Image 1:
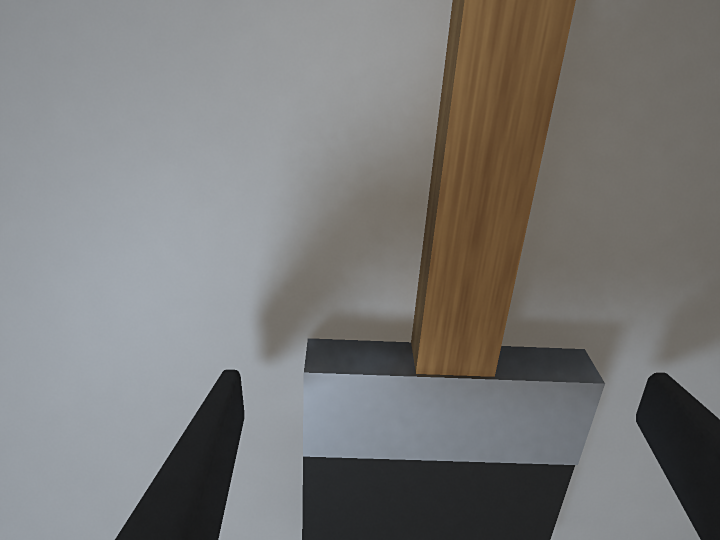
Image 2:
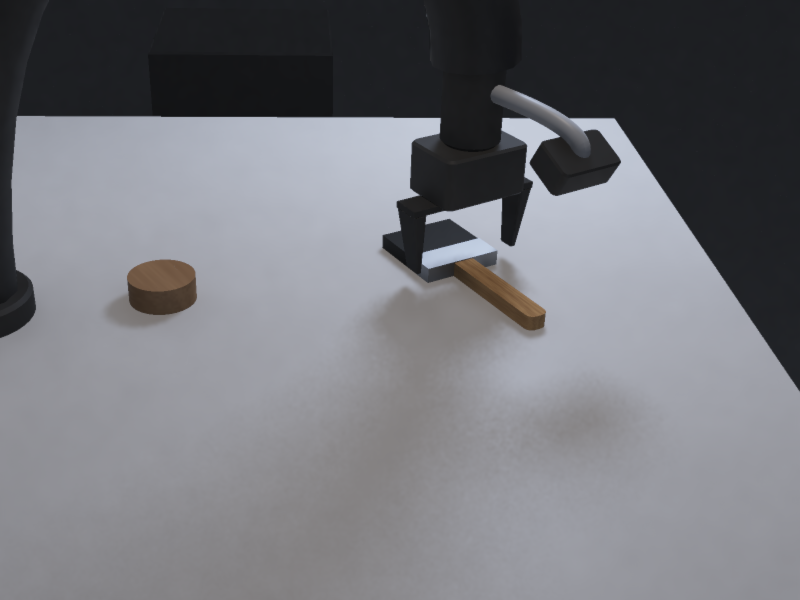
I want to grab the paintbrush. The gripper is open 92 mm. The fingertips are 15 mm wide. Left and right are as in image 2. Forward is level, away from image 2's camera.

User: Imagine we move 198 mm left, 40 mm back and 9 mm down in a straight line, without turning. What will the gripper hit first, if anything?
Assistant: The paintbrush
